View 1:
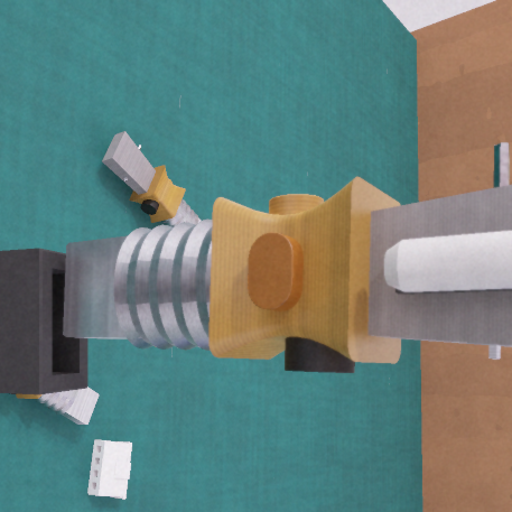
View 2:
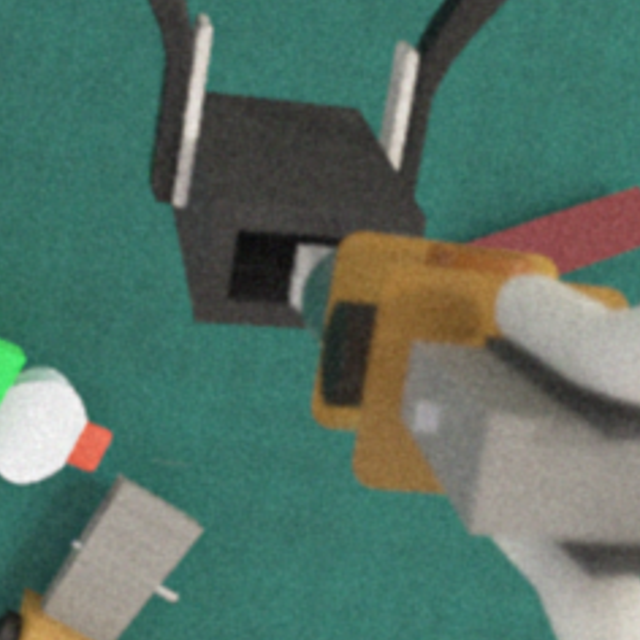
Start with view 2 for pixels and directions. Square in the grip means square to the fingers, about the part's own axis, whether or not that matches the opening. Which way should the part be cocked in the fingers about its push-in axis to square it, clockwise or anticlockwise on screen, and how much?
anticlockwise, 3°
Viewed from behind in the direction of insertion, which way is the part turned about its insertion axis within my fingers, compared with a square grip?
Clockwise
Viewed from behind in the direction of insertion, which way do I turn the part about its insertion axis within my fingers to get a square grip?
Anticlockwise
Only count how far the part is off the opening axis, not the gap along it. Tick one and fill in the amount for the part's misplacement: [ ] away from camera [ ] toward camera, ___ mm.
Away from camera, 2.4 mm
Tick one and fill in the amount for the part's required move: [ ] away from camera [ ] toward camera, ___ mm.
Toward camera, 2.4 mm
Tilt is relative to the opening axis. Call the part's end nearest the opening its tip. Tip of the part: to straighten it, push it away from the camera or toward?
Toward
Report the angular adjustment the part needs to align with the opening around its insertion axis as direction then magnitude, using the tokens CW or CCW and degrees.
CCW 3
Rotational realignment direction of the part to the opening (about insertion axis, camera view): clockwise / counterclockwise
counterclockwise
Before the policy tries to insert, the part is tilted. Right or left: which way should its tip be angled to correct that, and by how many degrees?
Right, 6 degrees
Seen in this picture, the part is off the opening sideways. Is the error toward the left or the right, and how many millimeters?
Toward the right, 4.8 mm
